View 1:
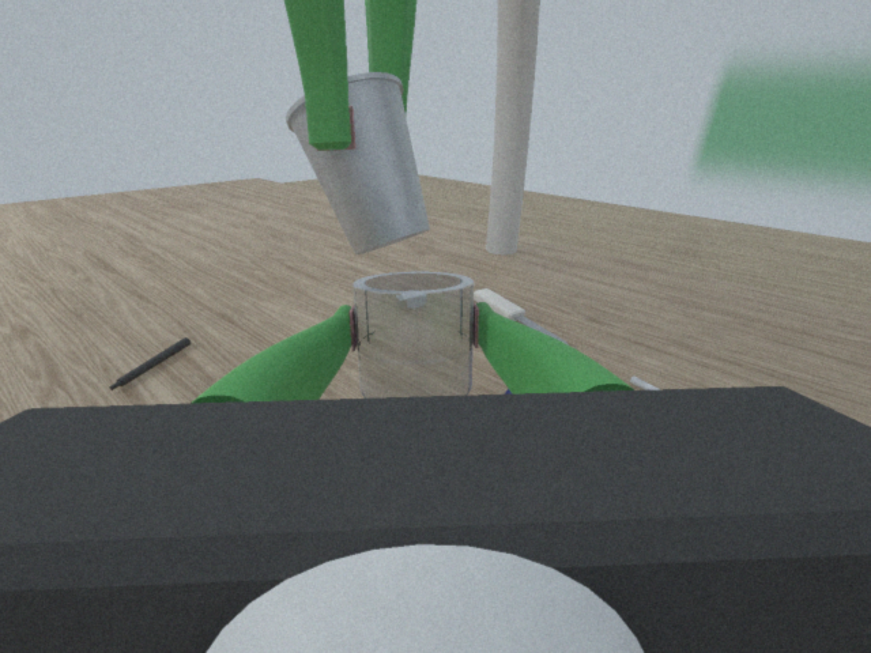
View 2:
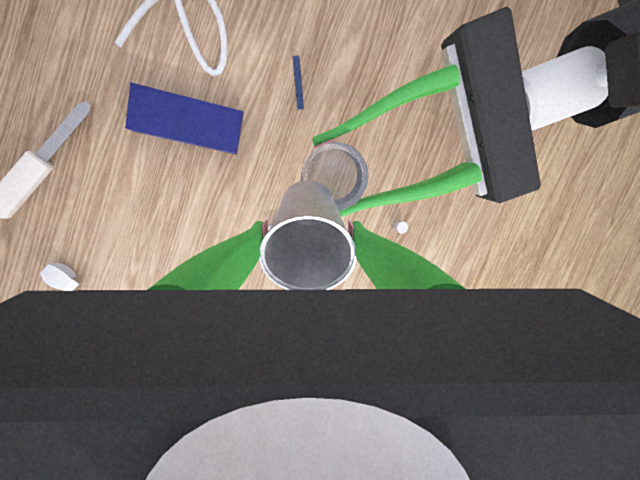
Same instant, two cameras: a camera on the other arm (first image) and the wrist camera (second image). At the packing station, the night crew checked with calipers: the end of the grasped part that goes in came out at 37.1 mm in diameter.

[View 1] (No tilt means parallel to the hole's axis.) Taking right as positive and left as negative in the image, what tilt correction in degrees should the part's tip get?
-18°

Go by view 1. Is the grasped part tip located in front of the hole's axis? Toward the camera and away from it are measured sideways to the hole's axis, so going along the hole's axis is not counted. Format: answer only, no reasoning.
no

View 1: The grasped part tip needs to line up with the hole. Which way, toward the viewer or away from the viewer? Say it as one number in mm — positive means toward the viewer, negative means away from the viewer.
25

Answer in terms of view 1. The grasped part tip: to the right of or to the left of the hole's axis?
left

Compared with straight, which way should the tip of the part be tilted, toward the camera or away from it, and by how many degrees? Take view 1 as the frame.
Away from the camera, 7°

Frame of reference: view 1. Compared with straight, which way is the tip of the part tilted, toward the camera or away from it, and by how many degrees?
Toward the camera, 7°
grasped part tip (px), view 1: (392, 242)
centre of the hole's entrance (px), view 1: (413, 281)
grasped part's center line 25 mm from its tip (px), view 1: (374, 189)
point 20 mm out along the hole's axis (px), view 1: (412, 232)
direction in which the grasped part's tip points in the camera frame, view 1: [0.32, 0.93, 0.17]
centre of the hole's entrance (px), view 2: (334, 177)
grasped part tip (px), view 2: (307, 203)
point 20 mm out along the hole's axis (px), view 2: (337, 179)
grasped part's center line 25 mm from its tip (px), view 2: (307, 222)
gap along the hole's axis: 14 mm
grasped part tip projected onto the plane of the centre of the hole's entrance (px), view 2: (307, 201)
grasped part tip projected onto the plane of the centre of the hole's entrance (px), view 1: (393, 271)

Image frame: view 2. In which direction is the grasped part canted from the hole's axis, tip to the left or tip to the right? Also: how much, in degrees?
0°

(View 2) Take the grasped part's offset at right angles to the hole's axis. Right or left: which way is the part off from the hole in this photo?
It's off to the left.
